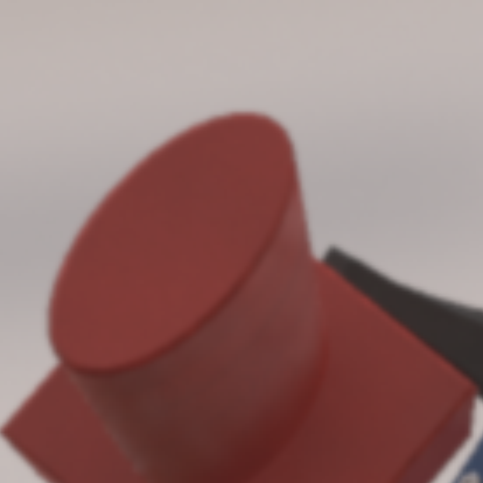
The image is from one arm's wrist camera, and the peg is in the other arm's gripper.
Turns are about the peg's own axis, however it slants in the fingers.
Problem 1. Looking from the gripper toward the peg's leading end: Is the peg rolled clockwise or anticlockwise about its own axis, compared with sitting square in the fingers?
anticlockwise

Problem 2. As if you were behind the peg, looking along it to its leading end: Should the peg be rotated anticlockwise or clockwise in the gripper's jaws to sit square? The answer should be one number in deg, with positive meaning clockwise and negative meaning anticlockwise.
7

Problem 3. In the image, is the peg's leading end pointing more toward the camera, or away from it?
toward
